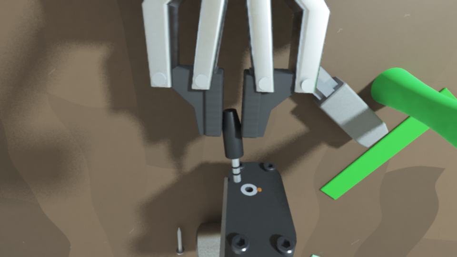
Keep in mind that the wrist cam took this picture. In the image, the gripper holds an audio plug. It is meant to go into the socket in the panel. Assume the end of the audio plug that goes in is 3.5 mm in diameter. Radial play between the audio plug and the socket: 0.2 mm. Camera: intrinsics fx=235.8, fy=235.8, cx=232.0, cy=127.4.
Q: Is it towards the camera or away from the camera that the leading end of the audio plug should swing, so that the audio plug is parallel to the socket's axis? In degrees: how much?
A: Away, 5°
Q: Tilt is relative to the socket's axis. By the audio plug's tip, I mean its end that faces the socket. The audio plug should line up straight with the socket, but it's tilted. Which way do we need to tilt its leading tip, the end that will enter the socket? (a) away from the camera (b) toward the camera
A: a
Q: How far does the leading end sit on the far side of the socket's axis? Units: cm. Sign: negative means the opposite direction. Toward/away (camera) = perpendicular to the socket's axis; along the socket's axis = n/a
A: 0.05
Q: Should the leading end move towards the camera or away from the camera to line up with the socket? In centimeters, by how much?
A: Towards, 0.05 cm
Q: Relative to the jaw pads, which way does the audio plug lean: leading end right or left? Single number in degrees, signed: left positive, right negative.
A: -8
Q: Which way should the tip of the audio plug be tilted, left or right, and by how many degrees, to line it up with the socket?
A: Left, 8 degrees
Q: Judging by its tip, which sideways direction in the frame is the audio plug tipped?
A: Right
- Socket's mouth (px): (249, 189)
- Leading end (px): (237, 181)
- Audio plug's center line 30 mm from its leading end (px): (230, 120)
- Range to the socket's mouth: 11.5 cm
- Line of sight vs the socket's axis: 48°
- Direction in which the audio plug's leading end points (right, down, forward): [0.10, 0.92, 0.37]
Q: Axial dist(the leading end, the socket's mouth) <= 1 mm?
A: No
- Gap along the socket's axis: 0.39 cm
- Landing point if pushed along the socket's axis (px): (236, 187)
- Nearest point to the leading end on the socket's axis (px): (249, 183)
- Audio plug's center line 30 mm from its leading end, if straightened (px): (240, 123)
